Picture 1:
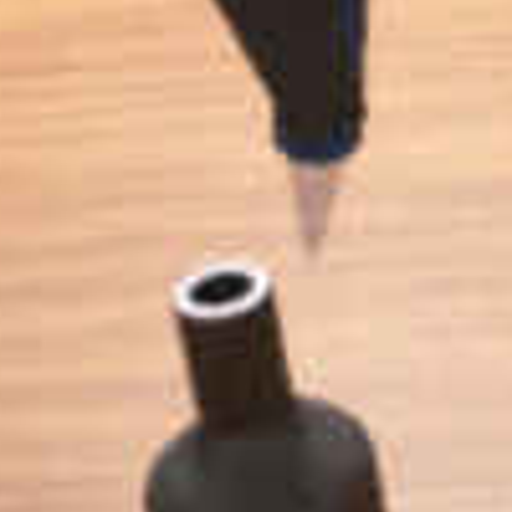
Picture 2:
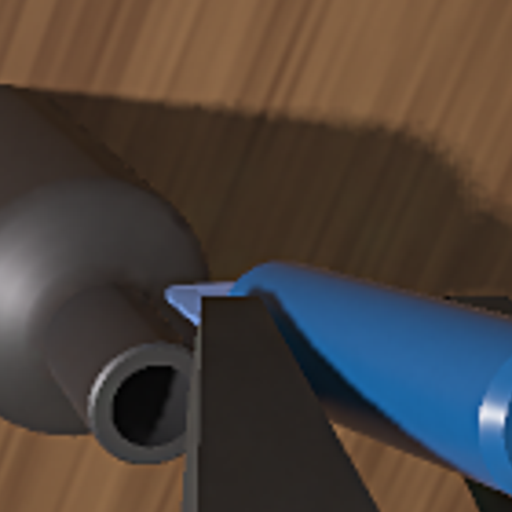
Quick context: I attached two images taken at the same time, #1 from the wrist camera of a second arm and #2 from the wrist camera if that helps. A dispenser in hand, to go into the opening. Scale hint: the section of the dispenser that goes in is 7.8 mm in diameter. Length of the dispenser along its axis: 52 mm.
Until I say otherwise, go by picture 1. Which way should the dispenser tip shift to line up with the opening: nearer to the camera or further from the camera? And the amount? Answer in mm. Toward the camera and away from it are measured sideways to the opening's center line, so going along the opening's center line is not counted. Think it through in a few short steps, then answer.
Picture 1: tip at [312, 254], opening at [221, 289]
Picture 2: tip at [174, 294], opening at [154, 406]
Let g be the gap along the axis, d the offset away from picture 1's camera, and s the offset to the right in picture 1
s ≈ 11.5 mm
In picture 1 it looks 1.6 mm out along the axis: 0.85 g + 0.53 d - 0.01 s = 1.6
In picture 2 it looks -6.8 mm out along the axis: 0.46 g - 0.58 d - 0.67 s = -6.8
Solving: g = 2.0 mm, d = 0.0 mm
Answer: 0.0 mm
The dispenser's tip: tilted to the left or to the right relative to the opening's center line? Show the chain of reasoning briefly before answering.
Tip at [312, 254]
10 mm back along its center line: [315, 190]
If it were straight, that would be at [299, 185]
The difference has a component of 13.9 px to the right
At about 8.47 px/mm, that's 13.9 / 8.47 = 1.6 mm
Its tail end leans asin(1.6 / 10) = 9° that way, so its tip points to the left
Answer: left
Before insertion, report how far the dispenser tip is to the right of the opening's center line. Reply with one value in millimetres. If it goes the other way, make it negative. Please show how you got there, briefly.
Tip at [312, 254], opening at [221, 289]
Gap along the axis ≈ 2.0 mm
Pushed straight in, it lands at [315, 267]
Its miss has a component of 96.1 px to the right
Scale that way ≈ 8.39 px/mm
Offset = 96.1 / 8.39 = 11.5 mm
Answer: +11.5
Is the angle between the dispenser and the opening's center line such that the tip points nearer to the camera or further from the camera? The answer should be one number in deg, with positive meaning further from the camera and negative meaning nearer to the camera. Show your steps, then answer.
Tip at [312, 254]
10 mm back along its center line: [315, 190]
If it were straight, that would be at [299, 185]
The difference has a component of 6.2 px nearer to the camera
At about 4.13 px/mm, that's 6.2 / 4.13 = 1.5 mm
Its tail end leans asin(1.5 / 10) = 9° that way, so its tip points further from the camera
Answer: +9
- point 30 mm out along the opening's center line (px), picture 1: [176, 74]
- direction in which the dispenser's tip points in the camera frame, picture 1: [-0.14, 0.85, 0.52]
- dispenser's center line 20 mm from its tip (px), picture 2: [291, 332]
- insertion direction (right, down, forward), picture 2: [-0.10, -0.36, 0.93]
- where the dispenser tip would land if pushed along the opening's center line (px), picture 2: [167, 287]
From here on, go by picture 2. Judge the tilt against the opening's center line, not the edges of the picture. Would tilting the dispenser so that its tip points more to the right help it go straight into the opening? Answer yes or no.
yes
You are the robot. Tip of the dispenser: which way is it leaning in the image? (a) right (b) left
b
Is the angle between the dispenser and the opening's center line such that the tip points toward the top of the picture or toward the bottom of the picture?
down
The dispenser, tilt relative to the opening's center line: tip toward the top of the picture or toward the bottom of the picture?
down
